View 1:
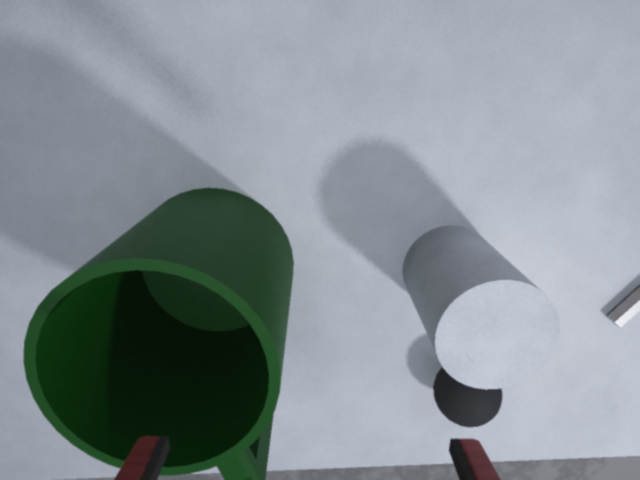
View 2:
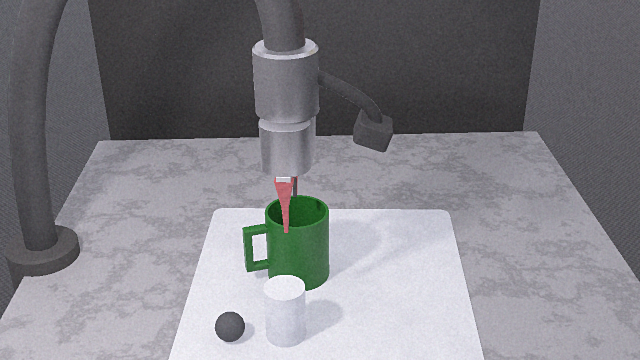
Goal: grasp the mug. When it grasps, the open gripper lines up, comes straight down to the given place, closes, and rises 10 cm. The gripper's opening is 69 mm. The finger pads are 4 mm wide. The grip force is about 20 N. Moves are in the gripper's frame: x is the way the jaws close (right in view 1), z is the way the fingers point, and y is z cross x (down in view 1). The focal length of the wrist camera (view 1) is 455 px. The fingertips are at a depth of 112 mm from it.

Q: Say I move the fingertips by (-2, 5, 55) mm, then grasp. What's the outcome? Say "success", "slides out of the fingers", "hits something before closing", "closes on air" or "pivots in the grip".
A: success
